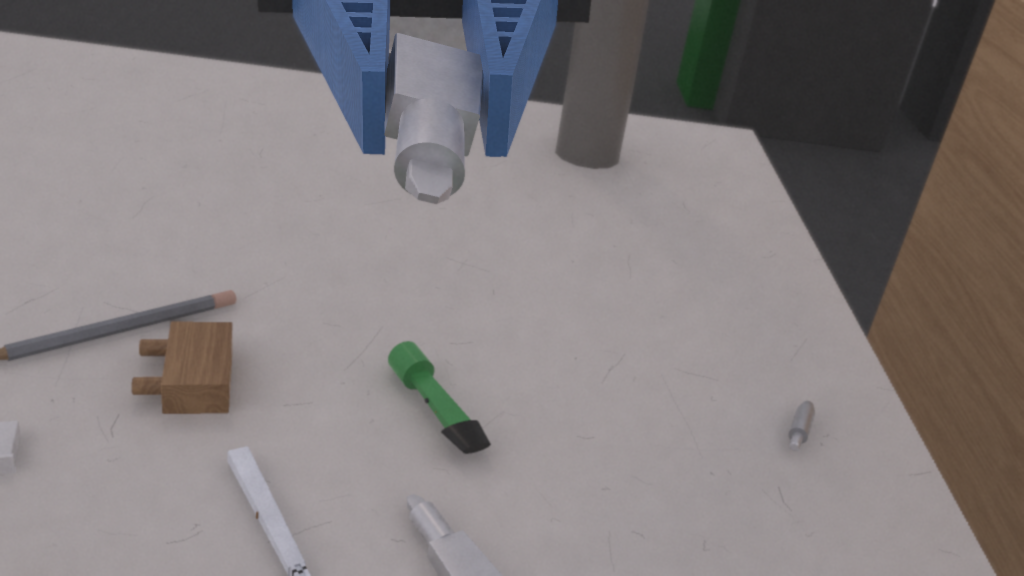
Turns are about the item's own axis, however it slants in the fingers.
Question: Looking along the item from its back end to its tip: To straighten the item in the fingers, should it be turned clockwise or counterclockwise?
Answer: clockwise
